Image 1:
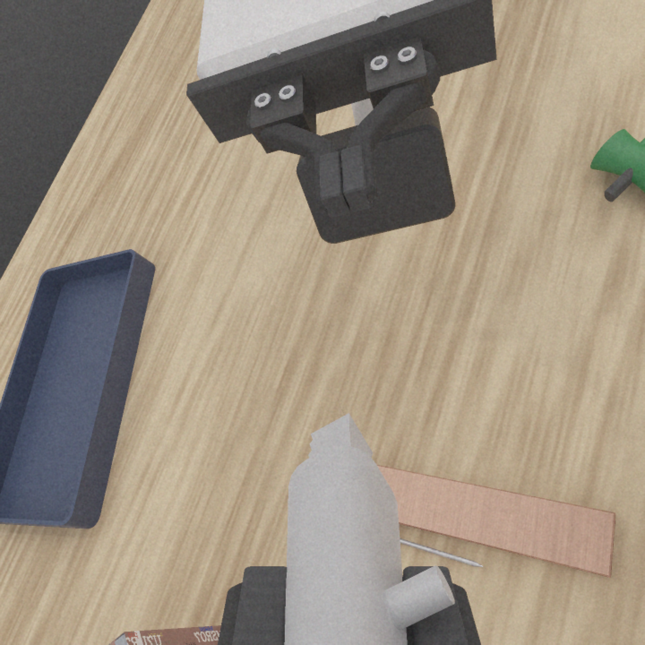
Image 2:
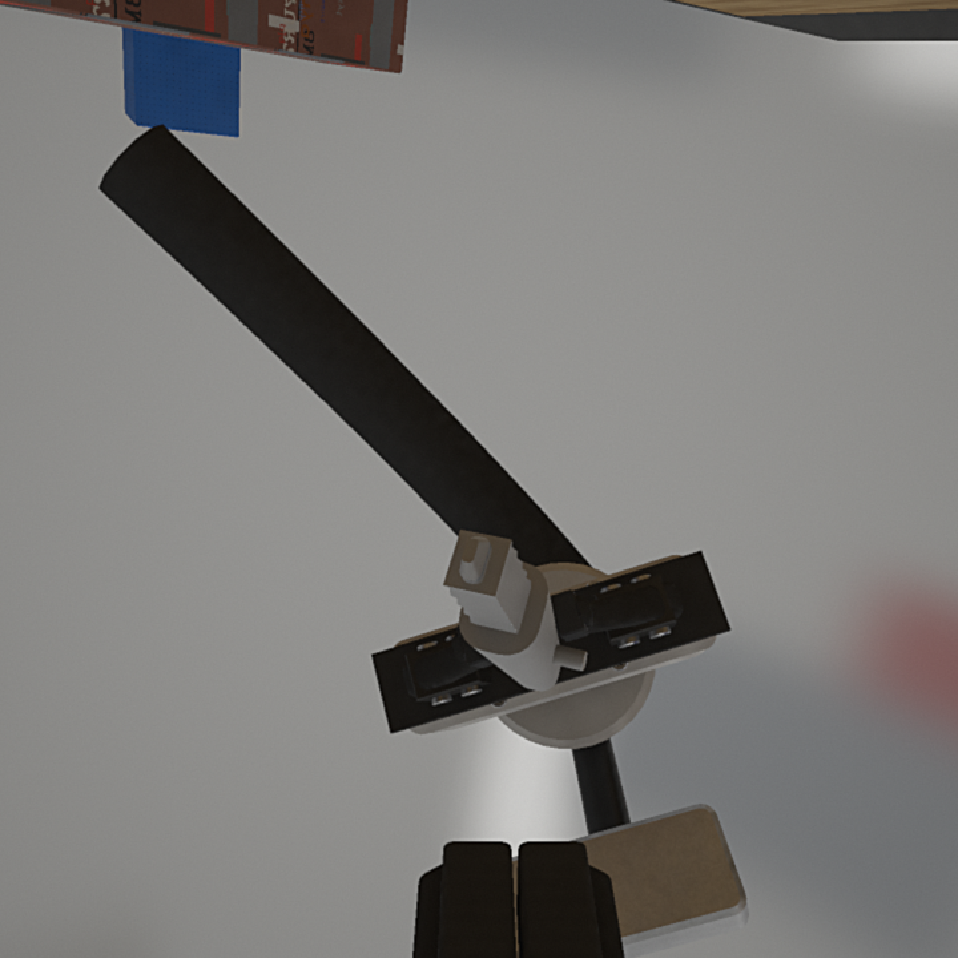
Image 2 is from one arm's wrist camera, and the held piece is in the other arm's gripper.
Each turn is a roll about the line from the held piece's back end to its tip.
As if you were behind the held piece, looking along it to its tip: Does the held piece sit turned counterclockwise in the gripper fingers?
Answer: Yes

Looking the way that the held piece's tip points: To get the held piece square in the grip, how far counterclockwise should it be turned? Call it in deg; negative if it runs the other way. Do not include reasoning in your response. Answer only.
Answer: -30

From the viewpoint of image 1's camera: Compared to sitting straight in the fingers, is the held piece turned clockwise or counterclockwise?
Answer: Counterclockwise

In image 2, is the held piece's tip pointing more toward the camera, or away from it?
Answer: Toward

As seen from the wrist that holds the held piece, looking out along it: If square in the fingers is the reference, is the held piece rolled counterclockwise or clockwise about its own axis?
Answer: Counterclockwise
